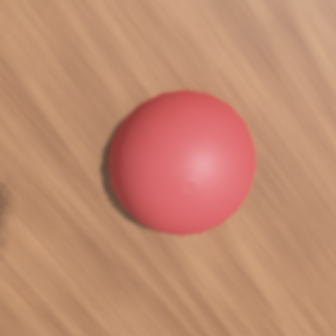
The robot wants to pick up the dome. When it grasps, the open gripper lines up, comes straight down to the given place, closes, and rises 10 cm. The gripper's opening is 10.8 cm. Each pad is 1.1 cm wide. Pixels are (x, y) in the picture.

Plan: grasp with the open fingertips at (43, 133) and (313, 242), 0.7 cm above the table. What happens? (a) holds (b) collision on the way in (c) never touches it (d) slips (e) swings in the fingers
a
